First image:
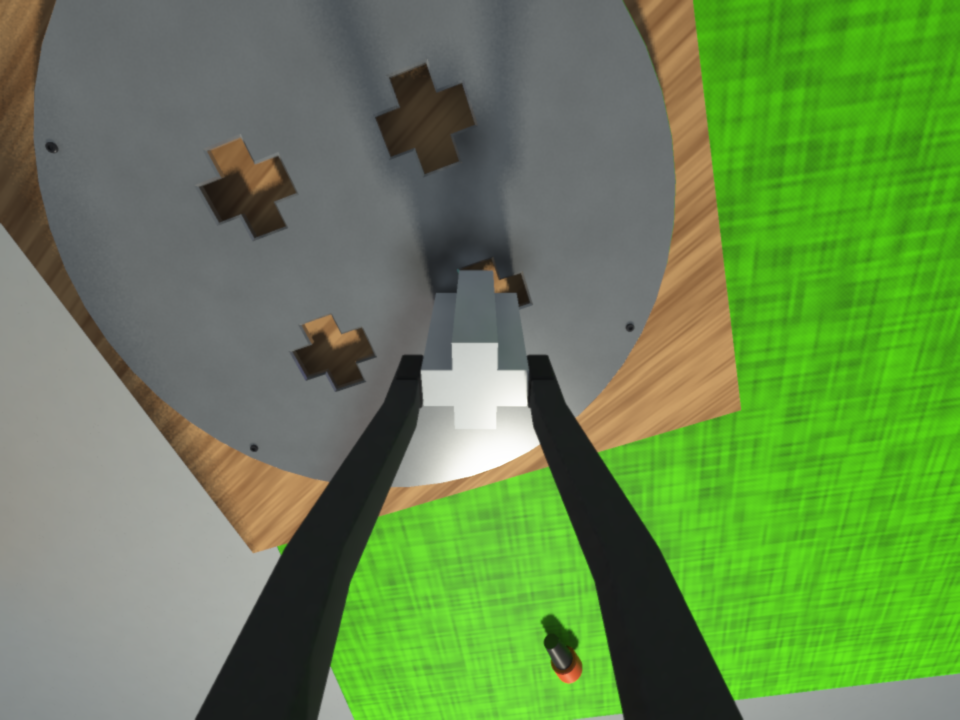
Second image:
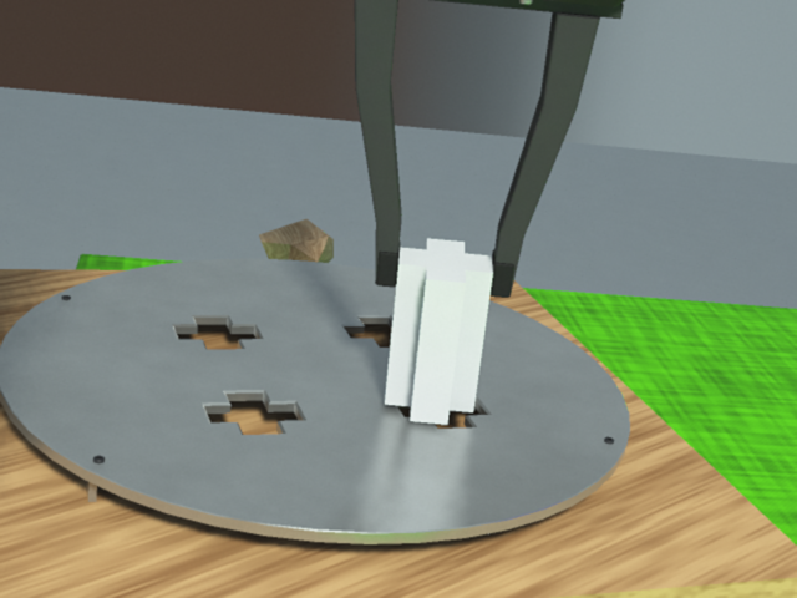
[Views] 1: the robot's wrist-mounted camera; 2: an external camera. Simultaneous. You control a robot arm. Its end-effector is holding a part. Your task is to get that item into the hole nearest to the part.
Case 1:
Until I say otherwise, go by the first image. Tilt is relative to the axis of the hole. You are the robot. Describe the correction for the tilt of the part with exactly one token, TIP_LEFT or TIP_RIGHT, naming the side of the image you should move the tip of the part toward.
TIP_LEFT

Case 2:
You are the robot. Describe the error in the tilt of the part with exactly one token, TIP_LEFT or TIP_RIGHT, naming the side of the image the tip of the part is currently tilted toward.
TIP_RIGHT

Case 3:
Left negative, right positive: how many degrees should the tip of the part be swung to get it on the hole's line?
-2.7°

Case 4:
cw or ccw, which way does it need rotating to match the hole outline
ccw

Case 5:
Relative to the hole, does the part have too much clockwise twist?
Yes.

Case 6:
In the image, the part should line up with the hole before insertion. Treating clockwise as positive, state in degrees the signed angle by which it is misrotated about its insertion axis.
+18.8°

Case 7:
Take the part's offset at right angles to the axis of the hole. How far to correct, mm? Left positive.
-6.3 mm

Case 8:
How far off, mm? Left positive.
6.3 mm

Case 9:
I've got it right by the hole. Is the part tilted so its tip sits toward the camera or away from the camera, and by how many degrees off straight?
Tip toward the camera, 6.8°

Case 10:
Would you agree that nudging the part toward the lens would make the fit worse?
No

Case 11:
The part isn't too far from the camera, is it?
Yes, it is.

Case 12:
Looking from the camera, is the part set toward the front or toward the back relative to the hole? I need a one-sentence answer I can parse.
It is set toward the back.
